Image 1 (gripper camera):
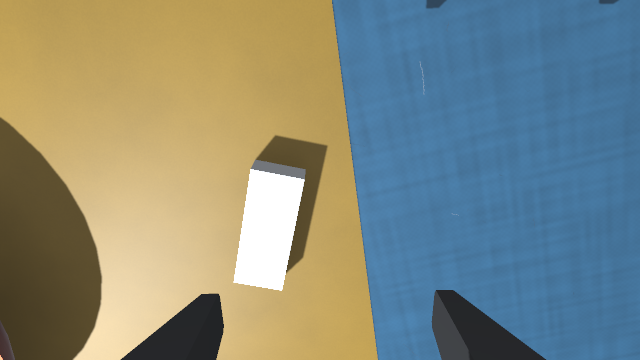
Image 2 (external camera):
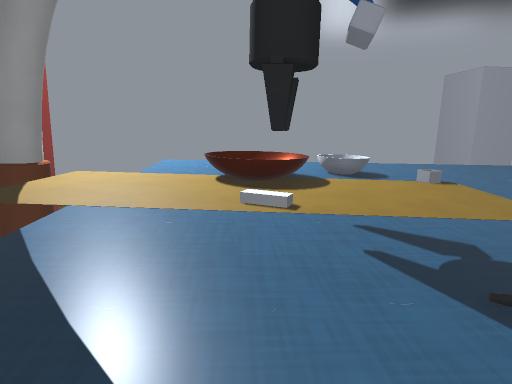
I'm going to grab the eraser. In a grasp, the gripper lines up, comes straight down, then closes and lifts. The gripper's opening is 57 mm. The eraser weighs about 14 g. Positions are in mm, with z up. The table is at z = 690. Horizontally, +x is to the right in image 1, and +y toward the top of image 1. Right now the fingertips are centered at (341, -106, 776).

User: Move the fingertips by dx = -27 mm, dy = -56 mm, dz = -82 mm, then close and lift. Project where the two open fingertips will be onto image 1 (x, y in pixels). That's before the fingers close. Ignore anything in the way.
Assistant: (216, 292) and (328, 290)

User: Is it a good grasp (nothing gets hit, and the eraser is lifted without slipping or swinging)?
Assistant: No
